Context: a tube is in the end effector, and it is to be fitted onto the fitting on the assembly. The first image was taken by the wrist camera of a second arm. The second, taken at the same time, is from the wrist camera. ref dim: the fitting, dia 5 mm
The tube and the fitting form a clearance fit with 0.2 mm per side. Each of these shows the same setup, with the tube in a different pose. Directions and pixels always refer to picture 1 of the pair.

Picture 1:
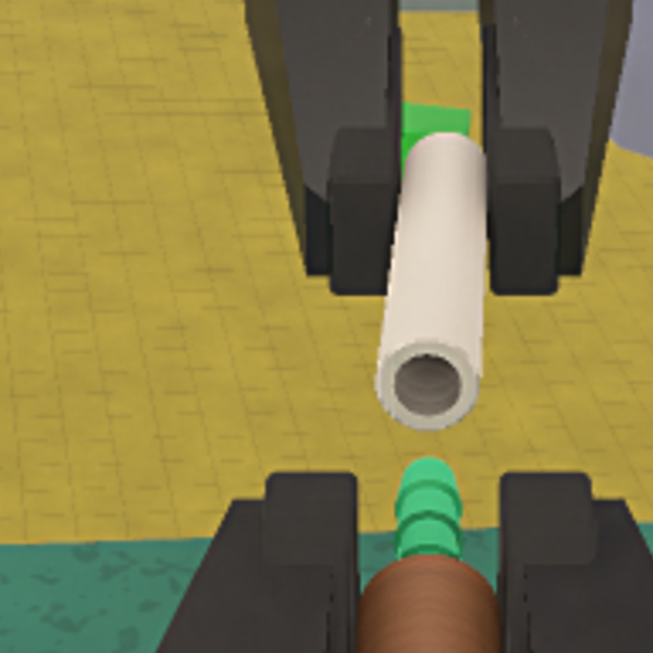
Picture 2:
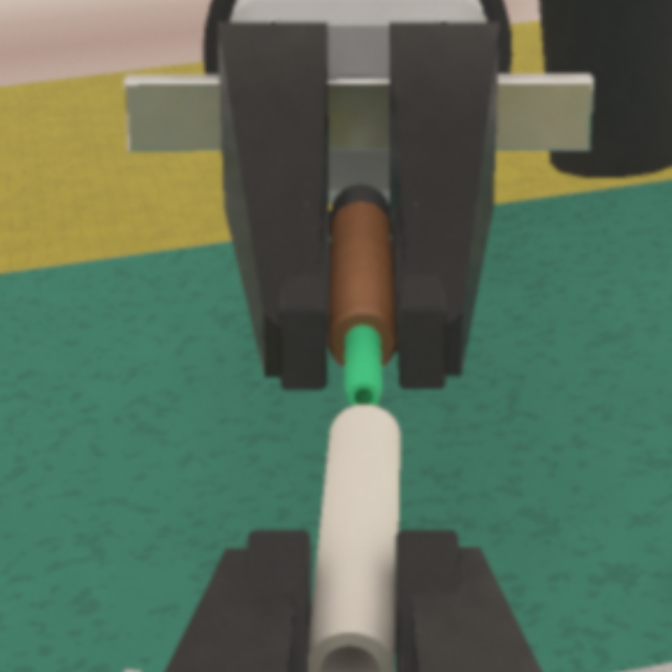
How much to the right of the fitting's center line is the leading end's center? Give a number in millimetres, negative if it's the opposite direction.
0

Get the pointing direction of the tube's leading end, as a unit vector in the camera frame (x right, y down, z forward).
[-0.04, 0.38, -0.92]

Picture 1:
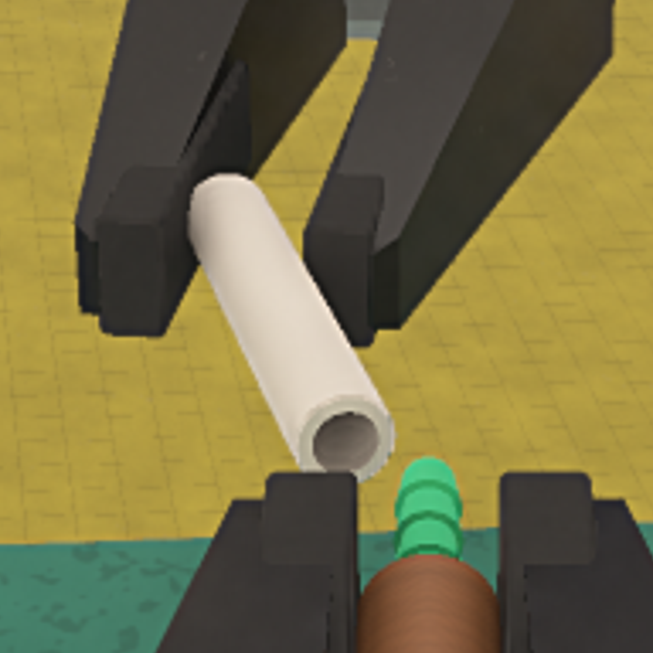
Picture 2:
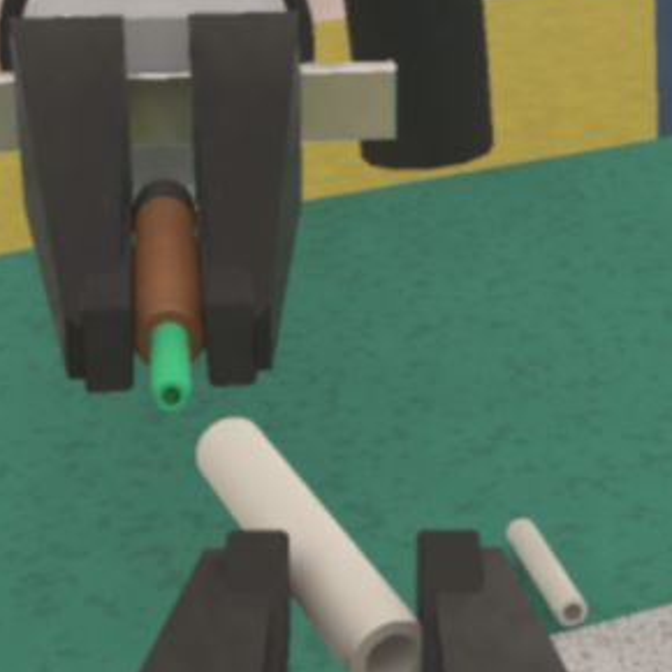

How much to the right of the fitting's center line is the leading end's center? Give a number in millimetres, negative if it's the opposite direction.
-6

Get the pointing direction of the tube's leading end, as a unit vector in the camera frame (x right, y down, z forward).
[0.27, 0.39, -0.88]

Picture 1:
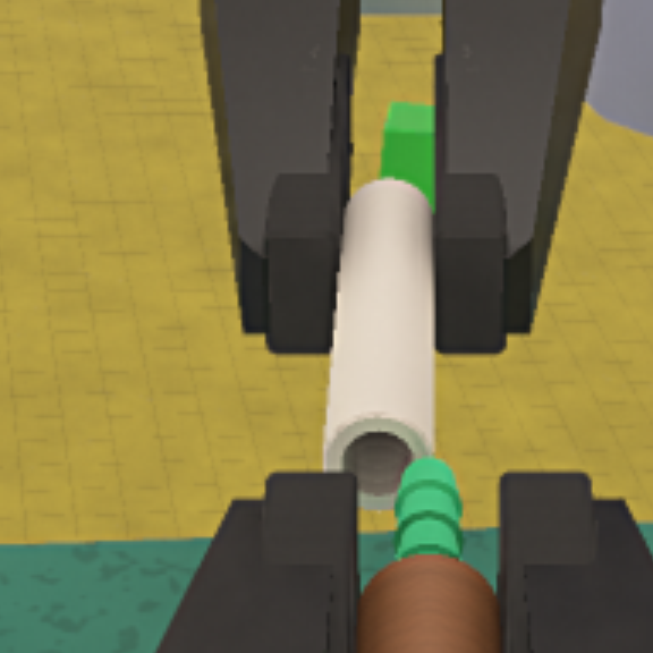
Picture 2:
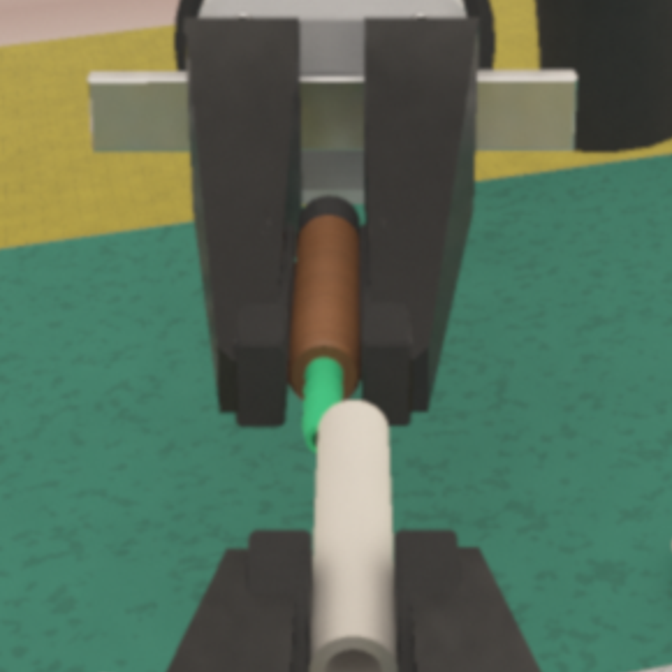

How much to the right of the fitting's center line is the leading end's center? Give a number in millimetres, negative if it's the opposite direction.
-4

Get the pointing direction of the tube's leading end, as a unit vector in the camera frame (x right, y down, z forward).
[0.00, 0.39, -0.92]
